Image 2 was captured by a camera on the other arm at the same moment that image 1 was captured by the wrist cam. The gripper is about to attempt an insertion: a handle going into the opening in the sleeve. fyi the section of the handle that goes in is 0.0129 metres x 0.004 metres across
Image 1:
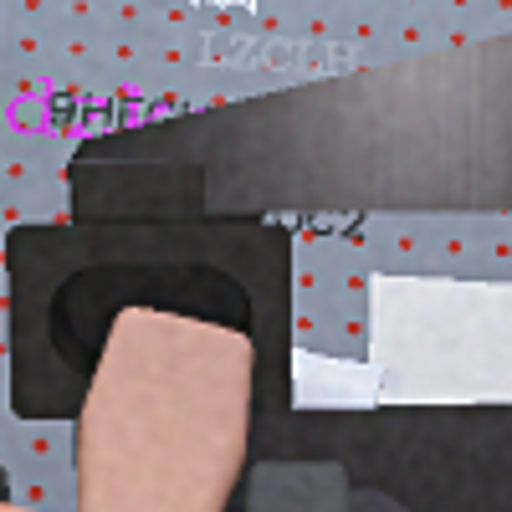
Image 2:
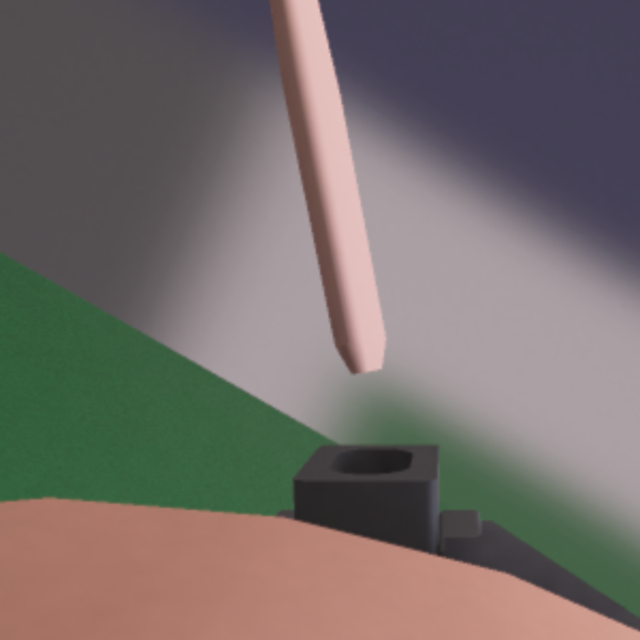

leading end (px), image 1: (185, 331)
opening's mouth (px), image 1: (151, 321)
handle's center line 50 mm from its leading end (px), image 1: (150, 498)
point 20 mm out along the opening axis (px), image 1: (146, 333)
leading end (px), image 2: (367, 371)
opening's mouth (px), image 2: (372, 460)
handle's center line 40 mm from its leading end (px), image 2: (306, 59)
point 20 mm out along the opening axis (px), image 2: (369, 320)
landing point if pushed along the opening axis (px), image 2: (369, 465)
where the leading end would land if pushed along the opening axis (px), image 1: (185, 323)

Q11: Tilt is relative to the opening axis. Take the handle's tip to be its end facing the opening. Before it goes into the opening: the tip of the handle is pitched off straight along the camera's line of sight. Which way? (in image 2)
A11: Toward the lens

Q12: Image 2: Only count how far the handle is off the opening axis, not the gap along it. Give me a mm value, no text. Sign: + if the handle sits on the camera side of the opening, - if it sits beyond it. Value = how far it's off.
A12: 3

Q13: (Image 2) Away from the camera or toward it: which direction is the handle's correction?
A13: Away from the camera.

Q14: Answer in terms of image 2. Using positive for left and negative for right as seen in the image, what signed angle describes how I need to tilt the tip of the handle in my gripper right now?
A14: 10°

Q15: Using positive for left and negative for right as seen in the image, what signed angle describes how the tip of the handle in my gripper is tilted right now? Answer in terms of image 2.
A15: -10°

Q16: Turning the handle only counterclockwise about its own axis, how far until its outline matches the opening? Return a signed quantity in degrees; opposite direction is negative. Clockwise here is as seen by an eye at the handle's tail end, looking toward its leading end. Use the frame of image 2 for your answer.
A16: 14

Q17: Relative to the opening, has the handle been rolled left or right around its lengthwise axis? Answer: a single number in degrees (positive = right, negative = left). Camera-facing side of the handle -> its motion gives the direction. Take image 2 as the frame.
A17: -14
